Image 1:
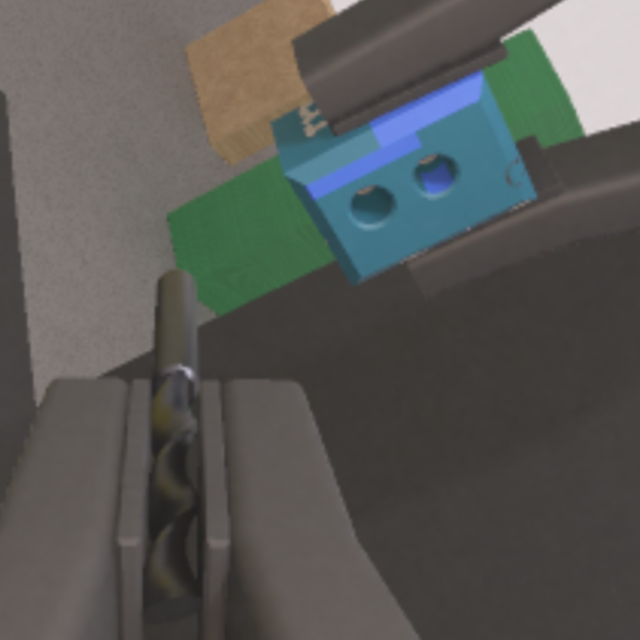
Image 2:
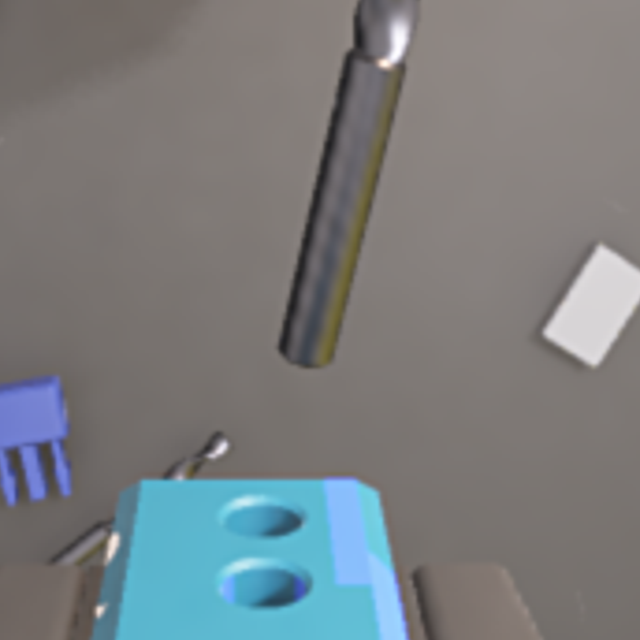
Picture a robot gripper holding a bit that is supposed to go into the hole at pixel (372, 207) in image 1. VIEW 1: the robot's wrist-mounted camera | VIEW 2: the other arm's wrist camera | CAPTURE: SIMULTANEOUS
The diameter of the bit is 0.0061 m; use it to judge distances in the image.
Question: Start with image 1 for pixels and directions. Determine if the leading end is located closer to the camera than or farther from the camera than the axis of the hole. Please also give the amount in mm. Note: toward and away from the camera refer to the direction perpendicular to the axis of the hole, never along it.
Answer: Farther, 5.6 mm

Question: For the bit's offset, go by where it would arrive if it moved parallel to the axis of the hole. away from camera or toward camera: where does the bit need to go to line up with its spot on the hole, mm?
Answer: toward camera, 5.6 mm

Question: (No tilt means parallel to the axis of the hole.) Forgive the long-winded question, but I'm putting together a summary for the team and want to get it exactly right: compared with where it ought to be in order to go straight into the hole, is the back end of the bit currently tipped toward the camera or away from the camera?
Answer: Toward

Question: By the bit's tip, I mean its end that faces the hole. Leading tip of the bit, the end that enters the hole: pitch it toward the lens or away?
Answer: Toward the lens
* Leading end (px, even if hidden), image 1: x=176, y=286
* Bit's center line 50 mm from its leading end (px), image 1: x=174, y=459
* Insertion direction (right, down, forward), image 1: [-0.01, -0.69, 0.72]
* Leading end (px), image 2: x=304, y=357
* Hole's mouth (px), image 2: x=262, y=516
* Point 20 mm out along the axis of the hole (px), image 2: x=264, y=290
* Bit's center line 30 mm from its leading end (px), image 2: x=368, y=90
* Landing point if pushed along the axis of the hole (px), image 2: x=303, y=378
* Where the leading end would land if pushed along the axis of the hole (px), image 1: x=176, y=277
